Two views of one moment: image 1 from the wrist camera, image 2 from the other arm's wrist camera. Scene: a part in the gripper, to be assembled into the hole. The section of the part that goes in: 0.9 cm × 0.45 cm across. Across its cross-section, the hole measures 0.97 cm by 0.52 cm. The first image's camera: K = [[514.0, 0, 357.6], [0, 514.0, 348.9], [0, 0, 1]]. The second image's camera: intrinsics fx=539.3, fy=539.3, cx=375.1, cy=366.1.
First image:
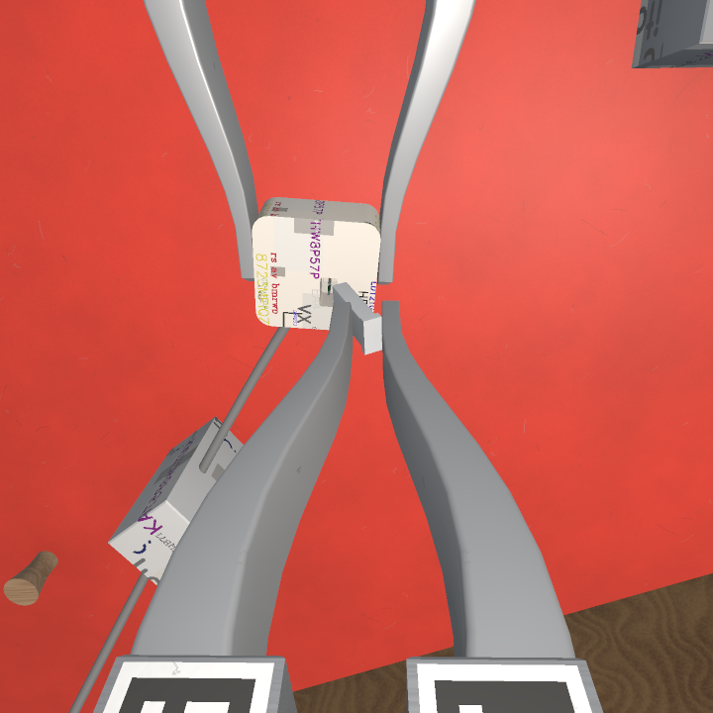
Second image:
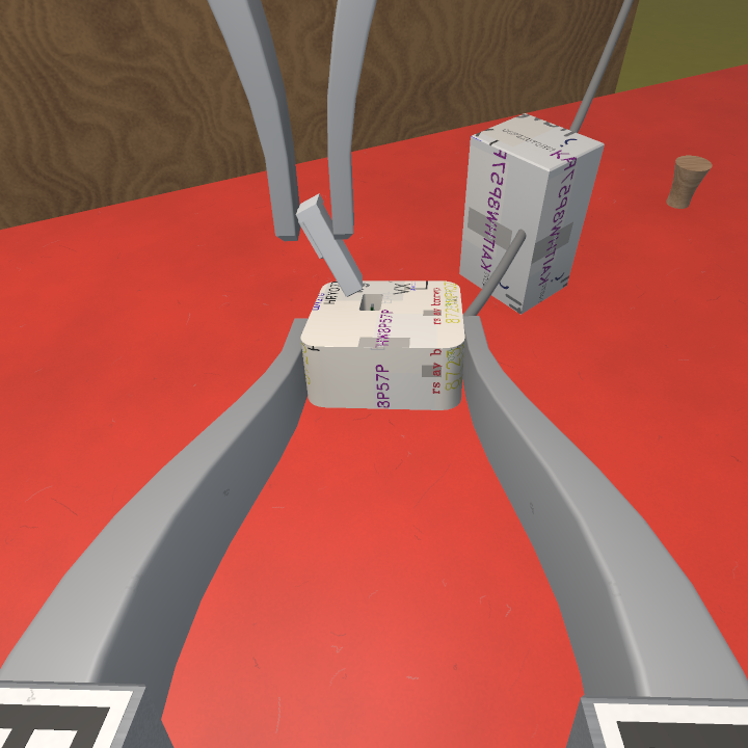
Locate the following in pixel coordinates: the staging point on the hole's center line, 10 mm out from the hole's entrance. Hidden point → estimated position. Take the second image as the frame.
(369, 263)

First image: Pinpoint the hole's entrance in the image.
(328, 292)

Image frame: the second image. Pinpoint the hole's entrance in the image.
(371, 301)

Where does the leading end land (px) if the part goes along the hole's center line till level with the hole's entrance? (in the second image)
(356, 304)

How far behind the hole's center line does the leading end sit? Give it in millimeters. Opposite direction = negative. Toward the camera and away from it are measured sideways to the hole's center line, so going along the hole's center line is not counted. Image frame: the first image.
-1.6

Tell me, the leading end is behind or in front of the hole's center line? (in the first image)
in front

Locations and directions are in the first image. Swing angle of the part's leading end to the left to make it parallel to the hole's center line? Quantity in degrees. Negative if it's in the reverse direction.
-25

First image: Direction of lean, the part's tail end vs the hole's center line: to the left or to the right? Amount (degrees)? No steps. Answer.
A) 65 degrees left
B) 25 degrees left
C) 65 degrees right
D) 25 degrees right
D

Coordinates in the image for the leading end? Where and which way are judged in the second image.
(354, 286)

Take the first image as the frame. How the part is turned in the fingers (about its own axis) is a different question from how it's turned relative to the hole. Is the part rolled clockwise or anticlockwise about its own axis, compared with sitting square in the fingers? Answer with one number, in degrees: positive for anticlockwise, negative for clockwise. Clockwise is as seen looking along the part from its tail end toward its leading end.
0

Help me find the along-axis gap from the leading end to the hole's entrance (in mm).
4.6 mm

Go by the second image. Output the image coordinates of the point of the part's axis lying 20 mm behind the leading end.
(312, 211)

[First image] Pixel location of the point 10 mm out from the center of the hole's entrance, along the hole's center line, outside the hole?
(326, 309)

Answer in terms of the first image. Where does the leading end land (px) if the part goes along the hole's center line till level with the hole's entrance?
(340, 289)

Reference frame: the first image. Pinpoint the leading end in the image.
(340, 296)

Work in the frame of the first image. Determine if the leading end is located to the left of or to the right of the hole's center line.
right

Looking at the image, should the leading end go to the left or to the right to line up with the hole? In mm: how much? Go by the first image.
left, 3.6 mm

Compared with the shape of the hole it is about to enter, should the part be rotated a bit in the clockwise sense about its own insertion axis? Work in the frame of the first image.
Yes

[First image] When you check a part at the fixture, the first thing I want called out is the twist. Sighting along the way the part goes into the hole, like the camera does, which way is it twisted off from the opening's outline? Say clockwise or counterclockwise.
counterclockwise

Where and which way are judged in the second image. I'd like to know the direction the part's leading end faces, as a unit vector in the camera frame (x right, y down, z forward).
[0.46, 0.77, 0.44]

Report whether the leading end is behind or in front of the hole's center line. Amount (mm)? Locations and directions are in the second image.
in front, 0.9 mm

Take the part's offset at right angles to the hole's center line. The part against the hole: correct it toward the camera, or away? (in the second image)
away
